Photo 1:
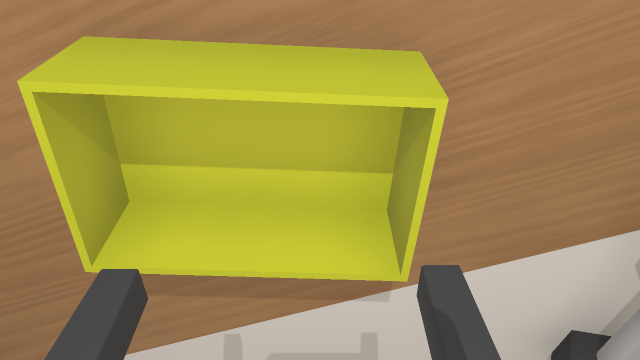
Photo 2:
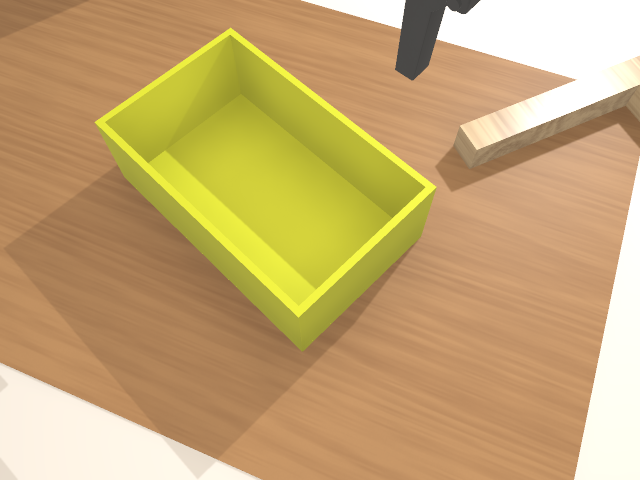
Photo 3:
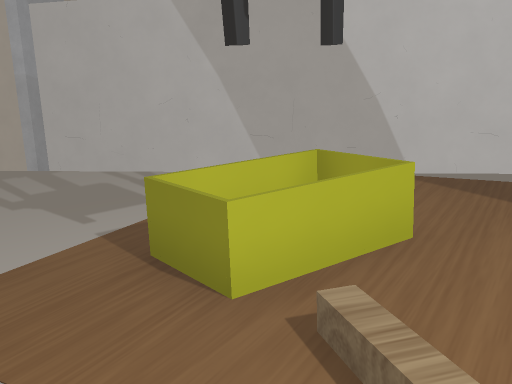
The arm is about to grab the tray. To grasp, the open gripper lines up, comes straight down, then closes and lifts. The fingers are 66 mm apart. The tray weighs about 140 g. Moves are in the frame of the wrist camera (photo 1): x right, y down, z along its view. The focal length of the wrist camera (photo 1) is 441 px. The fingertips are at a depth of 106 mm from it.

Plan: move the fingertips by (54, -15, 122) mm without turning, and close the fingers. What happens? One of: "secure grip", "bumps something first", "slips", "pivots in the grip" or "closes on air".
secure grip

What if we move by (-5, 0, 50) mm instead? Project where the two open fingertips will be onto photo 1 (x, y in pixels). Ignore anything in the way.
(185, 251) and (372, 249)

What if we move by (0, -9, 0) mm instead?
(143, 248) and (418, 244)

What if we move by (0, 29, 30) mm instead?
(182, 356) and (397, 354)

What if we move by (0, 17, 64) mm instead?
(210, 289) and (381, 287)

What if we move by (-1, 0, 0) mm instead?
(138, 284) and (413, 281)

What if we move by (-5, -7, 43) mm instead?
(180, 235) and (376, 232)

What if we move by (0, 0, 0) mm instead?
(143, 285) and (418, 281)
